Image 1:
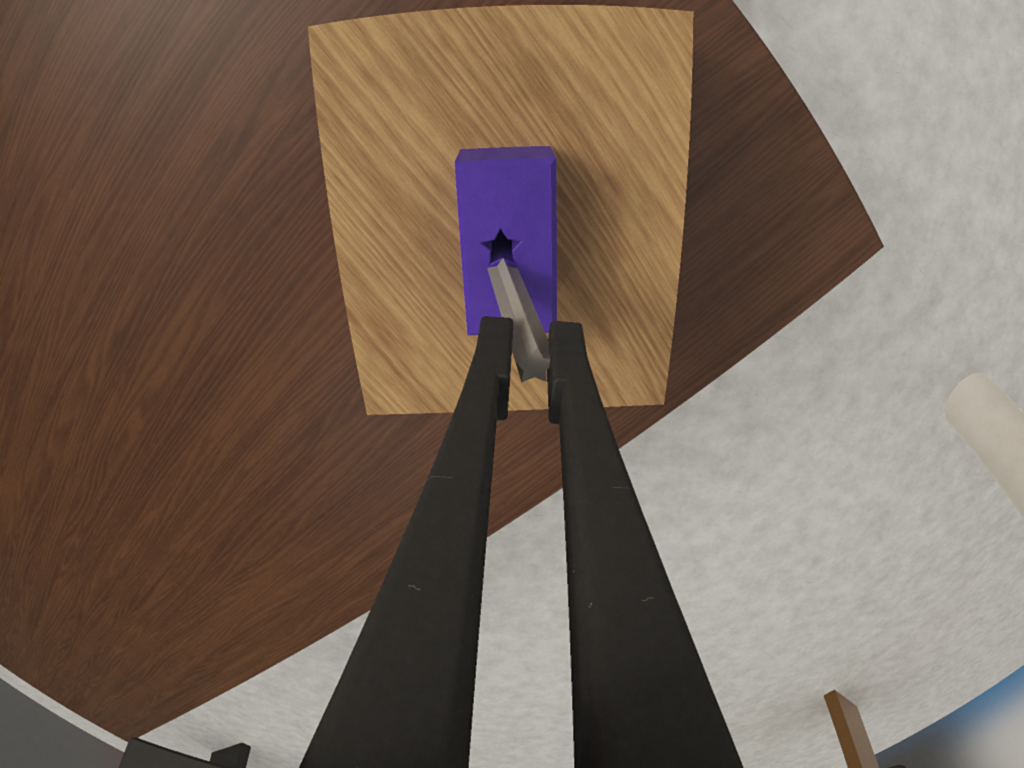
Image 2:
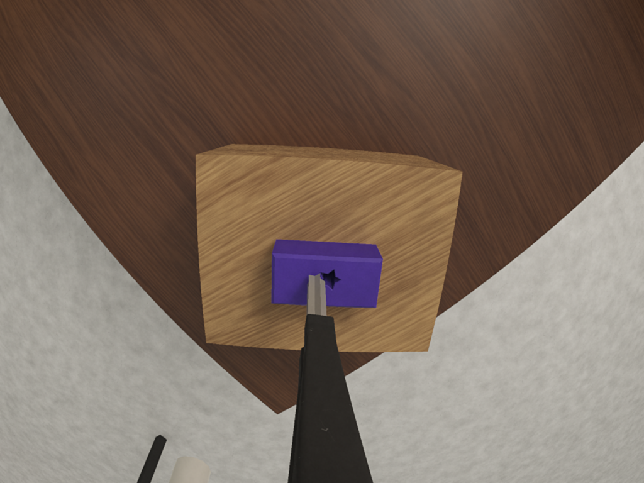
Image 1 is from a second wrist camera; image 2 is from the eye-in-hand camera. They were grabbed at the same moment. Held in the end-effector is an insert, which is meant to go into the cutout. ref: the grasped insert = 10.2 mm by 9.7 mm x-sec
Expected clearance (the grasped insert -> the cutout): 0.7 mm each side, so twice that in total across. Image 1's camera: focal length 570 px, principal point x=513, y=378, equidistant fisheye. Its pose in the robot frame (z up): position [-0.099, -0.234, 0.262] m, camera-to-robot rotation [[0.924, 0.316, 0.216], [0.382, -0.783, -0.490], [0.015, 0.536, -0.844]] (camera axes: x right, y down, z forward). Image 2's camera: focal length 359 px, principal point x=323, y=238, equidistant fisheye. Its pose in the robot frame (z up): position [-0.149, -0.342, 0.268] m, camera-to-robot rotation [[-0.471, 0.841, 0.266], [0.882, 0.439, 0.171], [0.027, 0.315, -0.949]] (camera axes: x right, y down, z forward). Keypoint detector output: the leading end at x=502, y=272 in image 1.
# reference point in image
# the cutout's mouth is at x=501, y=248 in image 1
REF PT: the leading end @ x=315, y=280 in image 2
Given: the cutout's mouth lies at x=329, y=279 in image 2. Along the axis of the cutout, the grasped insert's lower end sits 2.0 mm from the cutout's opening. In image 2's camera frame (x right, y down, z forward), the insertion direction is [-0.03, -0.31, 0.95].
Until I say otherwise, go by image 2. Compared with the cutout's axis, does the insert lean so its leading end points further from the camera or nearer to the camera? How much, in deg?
Nearer, 8°
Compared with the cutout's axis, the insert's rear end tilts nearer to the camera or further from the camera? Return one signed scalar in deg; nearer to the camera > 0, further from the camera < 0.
-8
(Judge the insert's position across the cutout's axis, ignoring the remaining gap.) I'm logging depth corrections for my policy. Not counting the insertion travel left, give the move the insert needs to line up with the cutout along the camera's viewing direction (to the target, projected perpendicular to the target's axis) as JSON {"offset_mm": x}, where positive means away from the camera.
{"offset_mm": 1.1}
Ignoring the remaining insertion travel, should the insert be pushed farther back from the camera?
Yes.
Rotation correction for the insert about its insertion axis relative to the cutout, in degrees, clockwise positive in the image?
-5
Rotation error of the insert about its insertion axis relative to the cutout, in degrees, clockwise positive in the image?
+5
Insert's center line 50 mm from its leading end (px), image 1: x=526, y=342
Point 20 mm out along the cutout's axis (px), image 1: x=501, y=270
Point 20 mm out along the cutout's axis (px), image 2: x=331, y=295
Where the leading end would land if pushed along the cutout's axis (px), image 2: x=315, y=278
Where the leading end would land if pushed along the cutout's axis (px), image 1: x=502, y=270
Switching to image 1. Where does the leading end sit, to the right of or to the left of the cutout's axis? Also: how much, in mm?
Right, 0.3 mm
